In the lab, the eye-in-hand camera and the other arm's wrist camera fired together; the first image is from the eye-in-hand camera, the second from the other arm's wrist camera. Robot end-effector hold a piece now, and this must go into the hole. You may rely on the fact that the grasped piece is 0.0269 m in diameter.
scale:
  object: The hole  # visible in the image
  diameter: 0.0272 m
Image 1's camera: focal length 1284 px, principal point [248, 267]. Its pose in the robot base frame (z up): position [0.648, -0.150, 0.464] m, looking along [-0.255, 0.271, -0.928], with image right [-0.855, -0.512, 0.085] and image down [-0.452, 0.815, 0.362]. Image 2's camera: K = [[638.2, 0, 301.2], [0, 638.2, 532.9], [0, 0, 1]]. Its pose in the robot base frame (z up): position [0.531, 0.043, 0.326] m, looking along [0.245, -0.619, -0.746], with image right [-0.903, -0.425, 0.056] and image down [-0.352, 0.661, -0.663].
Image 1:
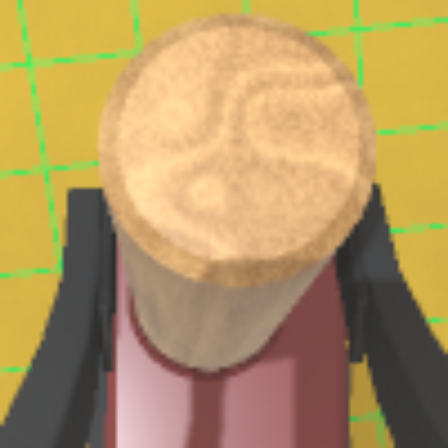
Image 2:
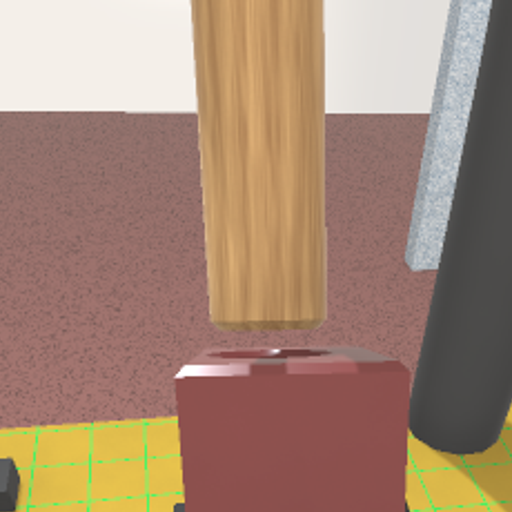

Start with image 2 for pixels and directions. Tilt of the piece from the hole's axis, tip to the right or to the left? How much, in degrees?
0 degrees

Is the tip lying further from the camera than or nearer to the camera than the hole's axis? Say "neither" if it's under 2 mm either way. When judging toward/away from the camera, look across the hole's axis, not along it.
neither

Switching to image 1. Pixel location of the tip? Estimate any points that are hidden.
[208, 297]

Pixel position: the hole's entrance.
[207, 300]

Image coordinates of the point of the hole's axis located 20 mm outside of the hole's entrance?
[210, 287]

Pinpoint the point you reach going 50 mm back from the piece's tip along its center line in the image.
[216, 254]

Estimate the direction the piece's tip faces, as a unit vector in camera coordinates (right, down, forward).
[-0.06, 0.15, 0.99]

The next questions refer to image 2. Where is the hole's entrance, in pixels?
[269, 353]

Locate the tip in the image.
[268, 329]

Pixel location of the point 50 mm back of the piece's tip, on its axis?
[260, 77]

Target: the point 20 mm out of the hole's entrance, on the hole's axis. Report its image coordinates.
[266, 262]

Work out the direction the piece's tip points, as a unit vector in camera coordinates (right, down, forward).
[0.02, 0.95, 0.32]

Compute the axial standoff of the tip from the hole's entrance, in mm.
6 mm

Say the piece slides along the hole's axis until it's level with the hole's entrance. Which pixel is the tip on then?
[269, 353]

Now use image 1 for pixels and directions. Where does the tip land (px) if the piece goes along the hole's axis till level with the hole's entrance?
[207, 300]
